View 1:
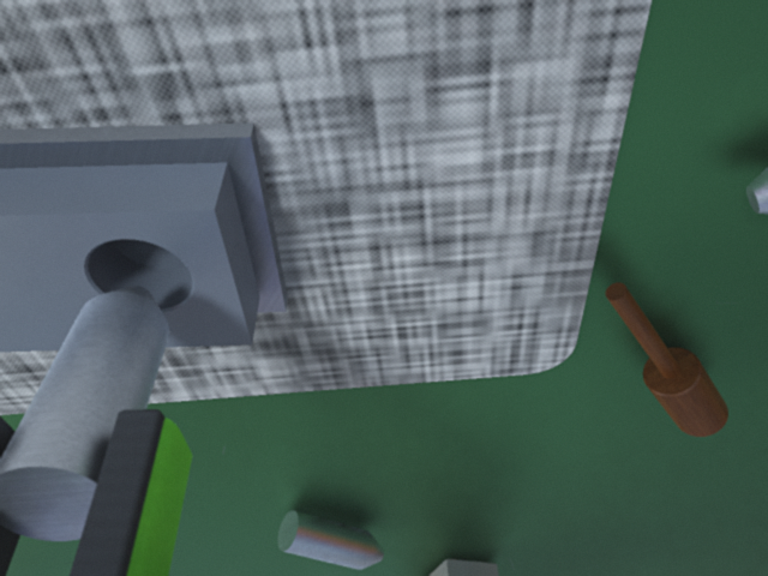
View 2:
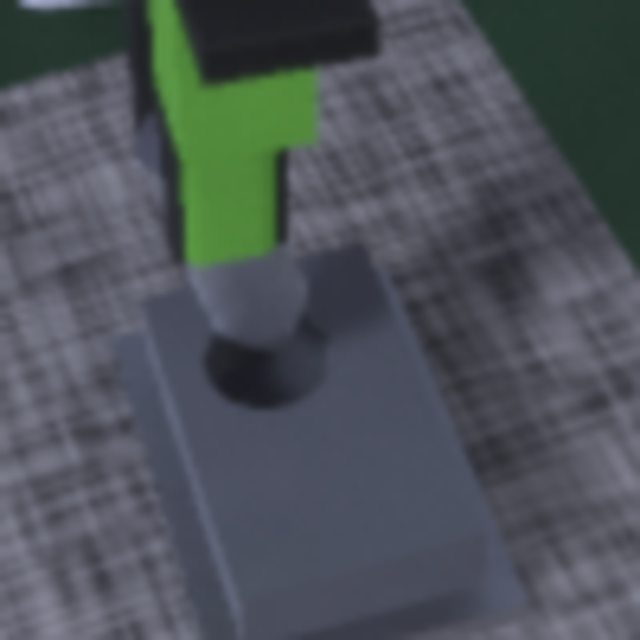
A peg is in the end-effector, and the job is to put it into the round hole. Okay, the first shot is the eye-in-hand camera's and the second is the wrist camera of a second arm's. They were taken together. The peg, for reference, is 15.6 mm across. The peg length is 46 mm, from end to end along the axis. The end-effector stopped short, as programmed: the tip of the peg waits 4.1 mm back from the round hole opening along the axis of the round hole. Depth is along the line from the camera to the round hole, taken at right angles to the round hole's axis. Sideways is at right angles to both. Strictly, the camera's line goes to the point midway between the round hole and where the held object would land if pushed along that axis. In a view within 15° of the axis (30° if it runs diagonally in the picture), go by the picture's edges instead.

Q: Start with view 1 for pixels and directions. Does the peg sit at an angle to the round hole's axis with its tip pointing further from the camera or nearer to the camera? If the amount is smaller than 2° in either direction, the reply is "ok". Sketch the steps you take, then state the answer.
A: If it were straight, the peg would be seen about 50° from end-on
It's seen about 38° from end-on
Its back end leans 50 - 38 = 12° nearer to the camera, so its tip points further from the camera
=> further
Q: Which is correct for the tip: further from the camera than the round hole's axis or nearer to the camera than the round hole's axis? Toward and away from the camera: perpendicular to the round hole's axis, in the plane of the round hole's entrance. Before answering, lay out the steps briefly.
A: View 1: tip at [137, 297], round hole at [140, 278]
View 2: tip at [273, 338], round hole at [267, 356]
Let g be the gap along the axis, d the offset away from view 1's camera, and s the offset to the right in view 1
s ≈ 0.6 mm
In view 1 it looks 3.8 mm out along the axis: 0.75 g + 0.66 d = 3.8
In view 2 it looks 1.2 mm across the axis (right is positive): 0.95 d + 0.3 s = 1.2
Solving: g = 4.1 mm, d = 1.1 mm
=> further
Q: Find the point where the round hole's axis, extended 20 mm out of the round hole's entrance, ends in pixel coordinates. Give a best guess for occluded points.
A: [110, 360]
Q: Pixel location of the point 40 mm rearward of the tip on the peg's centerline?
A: [66, 465]
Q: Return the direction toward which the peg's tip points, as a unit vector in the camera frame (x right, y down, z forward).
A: [-0.10, -0.57, 0.82]
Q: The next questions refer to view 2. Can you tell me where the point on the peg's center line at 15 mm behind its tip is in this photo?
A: [247, 277]
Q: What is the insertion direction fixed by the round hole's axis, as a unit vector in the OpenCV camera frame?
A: [0.02, 0.53, 0.85]
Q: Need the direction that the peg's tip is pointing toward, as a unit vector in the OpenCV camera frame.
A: [0.23, 0.52, 0.82]
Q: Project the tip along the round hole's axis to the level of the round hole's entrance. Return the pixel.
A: [274, 354]
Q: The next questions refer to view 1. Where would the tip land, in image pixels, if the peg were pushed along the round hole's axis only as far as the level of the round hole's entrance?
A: [142, 282]
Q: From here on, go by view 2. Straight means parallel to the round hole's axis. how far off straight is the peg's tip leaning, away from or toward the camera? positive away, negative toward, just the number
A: -2°
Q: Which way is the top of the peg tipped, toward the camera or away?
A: away
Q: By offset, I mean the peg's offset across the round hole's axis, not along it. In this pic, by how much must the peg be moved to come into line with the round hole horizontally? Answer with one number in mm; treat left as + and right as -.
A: +1.2 mm
